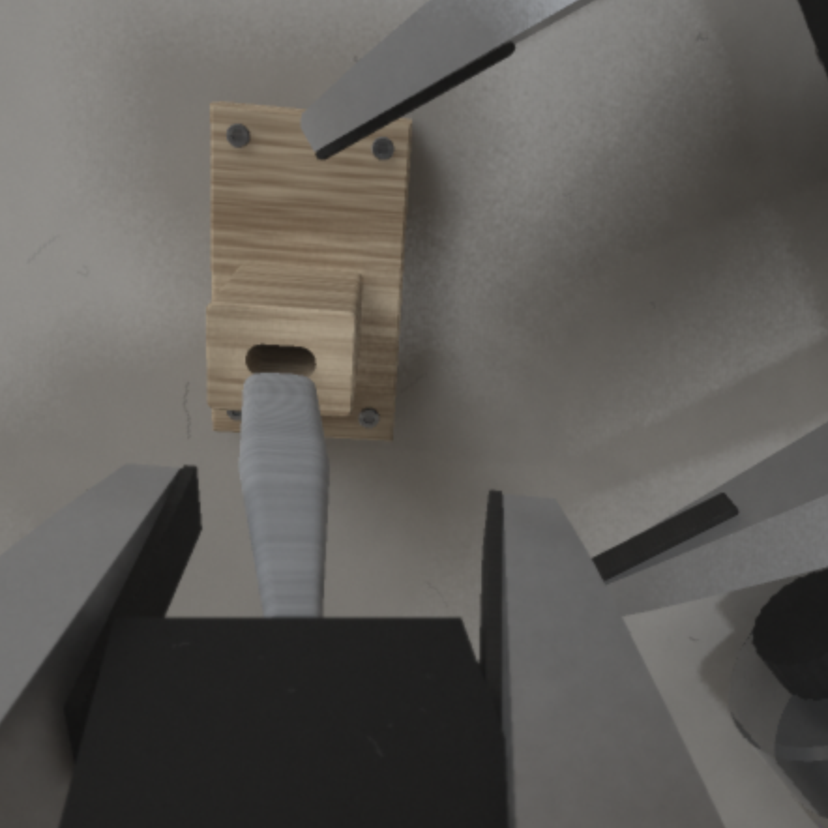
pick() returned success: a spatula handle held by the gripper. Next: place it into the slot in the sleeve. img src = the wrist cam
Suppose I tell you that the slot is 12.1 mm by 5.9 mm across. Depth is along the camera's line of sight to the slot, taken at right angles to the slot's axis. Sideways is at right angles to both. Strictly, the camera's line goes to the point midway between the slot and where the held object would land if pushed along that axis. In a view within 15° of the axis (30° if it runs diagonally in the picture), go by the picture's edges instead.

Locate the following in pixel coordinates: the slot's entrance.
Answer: (280, 361)
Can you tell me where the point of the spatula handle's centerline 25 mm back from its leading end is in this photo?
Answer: (282, 435)
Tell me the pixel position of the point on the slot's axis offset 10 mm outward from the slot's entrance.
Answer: (274, 378)
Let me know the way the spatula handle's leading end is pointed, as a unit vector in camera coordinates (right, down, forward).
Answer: [-0.21, -0.36, 0.91]
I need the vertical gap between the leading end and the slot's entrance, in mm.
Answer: 15.4
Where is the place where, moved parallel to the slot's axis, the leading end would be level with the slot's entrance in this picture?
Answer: (289, 356)
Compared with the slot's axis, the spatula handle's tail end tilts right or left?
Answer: right
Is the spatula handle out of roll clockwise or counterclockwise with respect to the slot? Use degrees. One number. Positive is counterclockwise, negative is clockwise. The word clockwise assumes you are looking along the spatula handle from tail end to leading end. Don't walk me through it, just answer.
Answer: -1.8
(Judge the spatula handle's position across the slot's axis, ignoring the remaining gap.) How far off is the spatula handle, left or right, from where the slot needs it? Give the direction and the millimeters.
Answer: 1.0 mm right
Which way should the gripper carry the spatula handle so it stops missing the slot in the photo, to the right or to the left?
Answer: It should carry it to the left.
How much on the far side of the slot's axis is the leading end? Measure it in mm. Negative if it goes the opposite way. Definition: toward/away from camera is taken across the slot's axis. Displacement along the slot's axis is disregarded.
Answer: -1.4
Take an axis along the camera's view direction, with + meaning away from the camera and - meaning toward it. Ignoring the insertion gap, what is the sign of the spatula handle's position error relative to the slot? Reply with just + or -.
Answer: -
